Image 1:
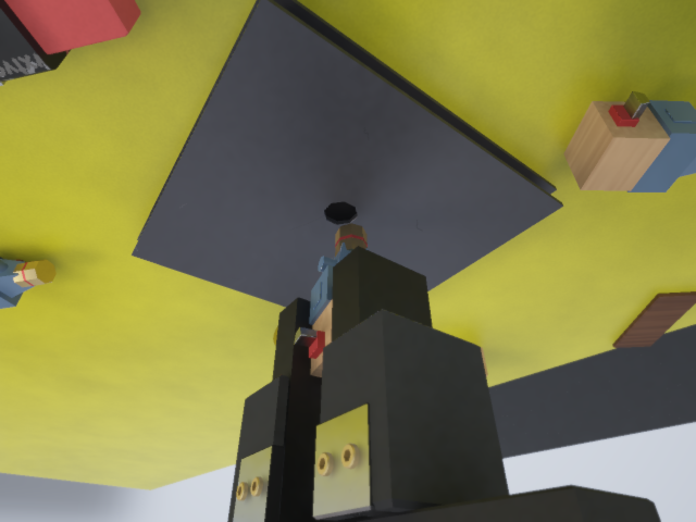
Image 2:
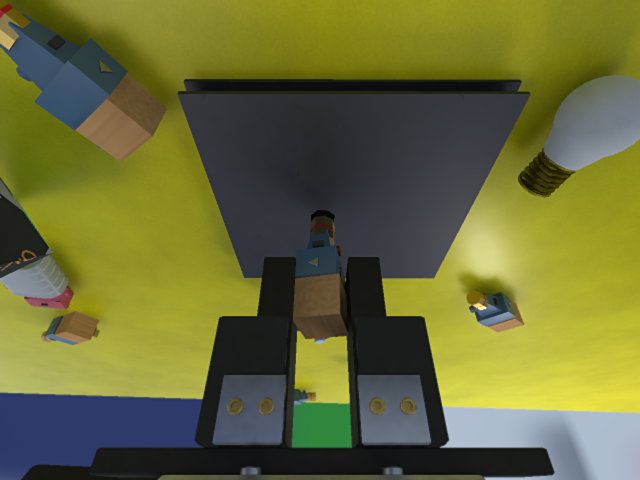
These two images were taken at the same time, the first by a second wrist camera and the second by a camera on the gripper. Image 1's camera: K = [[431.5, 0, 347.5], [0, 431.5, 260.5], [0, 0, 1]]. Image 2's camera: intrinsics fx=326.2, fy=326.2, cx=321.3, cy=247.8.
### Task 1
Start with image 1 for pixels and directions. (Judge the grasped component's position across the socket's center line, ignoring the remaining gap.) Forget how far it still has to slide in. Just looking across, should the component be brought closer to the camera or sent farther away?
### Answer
closer

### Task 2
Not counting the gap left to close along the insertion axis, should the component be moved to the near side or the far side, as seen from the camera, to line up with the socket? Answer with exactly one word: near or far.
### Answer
near

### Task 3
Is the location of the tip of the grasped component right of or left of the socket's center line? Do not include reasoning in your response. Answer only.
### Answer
right

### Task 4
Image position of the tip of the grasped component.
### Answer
(351, 233)

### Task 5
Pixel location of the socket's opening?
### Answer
(340, 213)

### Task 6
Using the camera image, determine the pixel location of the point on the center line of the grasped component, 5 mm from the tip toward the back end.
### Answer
(351, 244)

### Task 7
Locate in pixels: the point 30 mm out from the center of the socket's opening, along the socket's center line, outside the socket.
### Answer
(340, 289)

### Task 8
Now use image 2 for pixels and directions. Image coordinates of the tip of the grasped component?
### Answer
(322, 223)

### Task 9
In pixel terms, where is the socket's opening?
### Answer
(322, 218)

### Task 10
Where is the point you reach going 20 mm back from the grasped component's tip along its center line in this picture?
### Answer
(322, 261)

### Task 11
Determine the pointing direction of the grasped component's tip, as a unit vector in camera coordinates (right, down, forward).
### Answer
[0.01, -0.80, 0.60]

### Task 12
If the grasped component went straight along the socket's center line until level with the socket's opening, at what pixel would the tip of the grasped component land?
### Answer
(322, 212)

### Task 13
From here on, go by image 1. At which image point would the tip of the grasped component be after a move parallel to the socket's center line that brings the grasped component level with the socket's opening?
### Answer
(351, 218)

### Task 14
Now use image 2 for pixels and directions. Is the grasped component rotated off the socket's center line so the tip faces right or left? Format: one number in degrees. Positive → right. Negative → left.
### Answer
0.3

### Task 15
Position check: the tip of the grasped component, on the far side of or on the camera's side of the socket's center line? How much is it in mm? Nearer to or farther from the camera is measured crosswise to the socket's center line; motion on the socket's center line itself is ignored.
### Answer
4.2 mm to the camera's side
